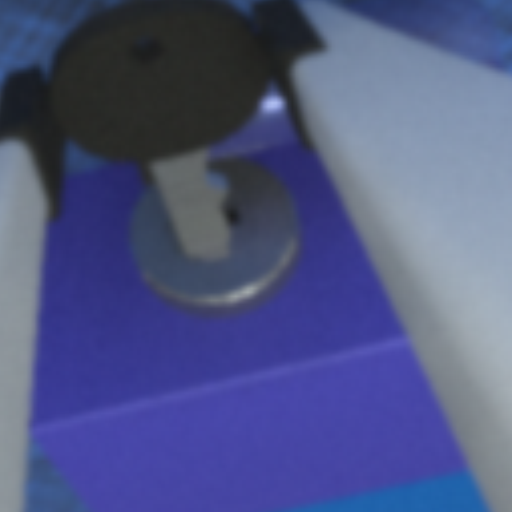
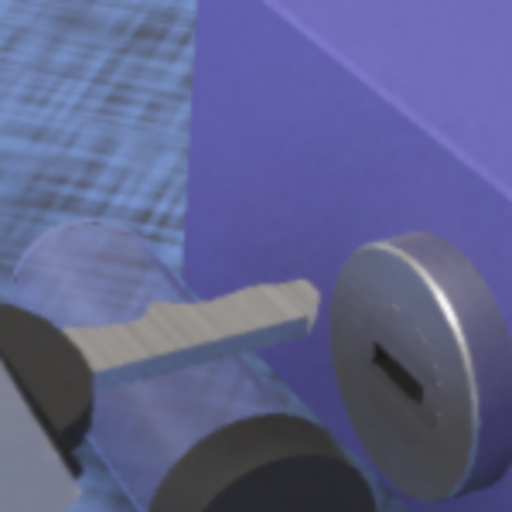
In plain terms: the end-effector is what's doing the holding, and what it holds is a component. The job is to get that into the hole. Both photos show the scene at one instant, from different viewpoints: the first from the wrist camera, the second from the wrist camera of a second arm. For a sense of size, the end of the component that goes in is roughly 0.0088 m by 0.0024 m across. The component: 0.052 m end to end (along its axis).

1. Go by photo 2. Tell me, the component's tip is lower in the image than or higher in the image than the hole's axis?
Higher
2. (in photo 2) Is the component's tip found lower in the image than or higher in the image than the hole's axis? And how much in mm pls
10 mm higher
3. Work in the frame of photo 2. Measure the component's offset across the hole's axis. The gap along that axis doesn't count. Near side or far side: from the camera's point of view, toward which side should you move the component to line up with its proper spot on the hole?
Far side
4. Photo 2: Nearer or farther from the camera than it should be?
nearer
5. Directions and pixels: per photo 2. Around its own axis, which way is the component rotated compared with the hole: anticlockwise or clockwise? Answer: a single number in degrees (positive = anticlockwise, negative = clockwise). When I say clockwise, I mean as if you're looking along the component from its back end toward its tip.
0
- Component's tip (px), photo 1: [218, 251]
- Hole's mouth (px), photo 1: [211, 223]
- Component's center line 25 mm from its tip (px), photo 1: [182, 150]
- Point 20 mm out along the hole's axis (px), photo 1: [185, 150]
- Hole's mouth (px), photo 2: [398, 374]
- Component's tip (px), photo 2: [311, 295]
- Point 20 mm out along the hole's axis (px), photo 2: [228, 422]
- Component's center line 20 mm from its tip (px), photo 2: [131, 343]
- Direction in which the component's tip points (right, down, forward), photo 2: [0.89, -0.22, 0.39]
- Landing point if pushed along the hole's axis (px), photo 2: [406, 270]
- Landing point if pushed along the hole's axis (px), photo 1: [232, 288]
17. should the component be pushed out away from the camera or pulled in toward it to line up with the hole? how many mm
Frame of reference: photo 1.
pushed out away from the camera, 12 mm
